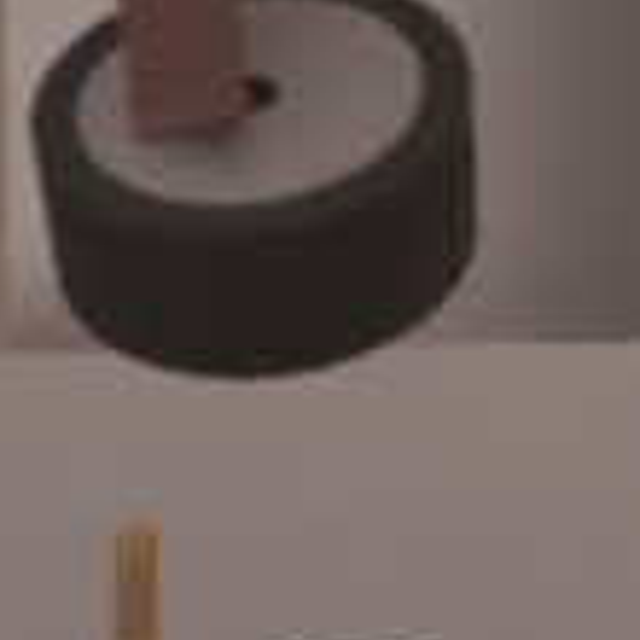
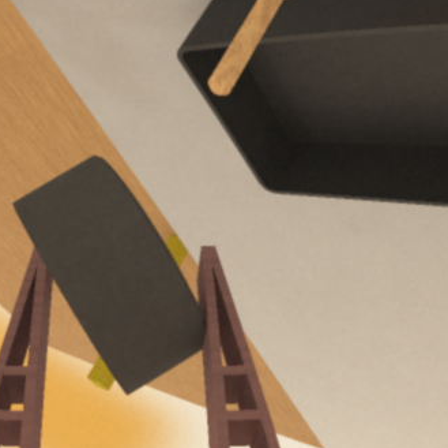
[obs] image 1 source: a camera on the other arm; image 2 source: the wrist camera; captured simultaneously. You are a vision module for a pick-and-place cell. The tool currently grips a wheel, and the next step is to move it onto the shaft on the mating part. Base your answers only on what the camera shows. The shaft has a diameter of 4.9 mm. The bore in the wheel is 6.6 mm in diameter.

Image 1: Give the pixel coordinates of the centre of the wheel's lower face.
[263, 243]
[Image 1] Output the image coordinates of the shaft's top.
[134, 523]
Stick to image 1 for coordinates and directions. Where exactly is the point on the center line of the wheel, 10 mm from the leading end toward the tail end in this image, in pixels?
[255, 168]
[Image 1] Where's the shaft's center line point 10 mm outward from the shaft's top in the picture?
[134, 436]
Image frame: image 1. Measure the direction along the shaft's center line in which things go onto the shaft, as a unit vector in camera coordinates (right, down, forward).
[0.02, 0.96, 0.27]
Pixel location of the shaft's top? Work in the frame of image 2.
[217, 89]
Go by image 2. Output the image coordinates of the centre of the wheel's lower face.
[152, 249]
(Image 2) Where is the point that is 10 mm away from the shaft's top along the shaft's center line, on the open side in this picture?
[196, 125]
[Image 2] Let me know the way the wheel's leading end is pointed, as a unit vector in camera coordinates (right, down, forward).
[0.86, -0.51, 0.10]
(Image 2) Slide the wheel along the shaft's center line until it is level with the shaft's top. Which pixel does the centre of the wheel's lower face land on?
[219, 132]
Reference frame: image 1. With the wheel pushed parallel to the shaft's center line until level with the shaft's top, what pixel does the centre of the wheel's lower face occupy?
[259, 533]
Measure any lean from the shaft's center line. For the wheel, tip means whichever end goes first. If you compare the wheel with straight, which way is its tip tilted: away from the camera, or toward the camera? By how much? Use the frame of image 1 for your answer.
Away from the camera, 31 degrees
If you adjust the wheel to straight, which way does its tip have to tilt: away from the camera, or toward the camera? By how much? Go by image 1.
Toward the camera, 31 degrees
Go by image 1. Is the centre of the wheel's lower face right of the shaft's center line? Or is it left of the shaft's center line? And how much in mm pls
13.8 mm right
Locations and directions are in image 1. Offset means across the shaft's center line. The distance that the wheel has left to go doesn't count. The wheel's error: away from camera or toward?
Toward the camera.
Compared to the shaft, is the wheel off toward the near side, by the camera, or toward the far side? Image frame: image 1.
Toward the near side, 4.2 mm.
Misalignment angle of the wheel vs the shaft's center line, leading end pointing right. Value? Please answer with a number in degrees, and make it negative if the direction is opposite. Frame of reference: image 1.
6
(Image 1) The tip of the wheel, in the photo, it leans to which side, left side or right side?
right
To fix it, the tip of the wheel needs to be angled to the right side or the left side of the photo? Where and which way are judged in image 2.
It needs to be angled to the left side.
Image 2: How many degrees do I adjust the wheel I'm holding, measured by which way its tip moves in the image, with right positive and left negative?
-28°
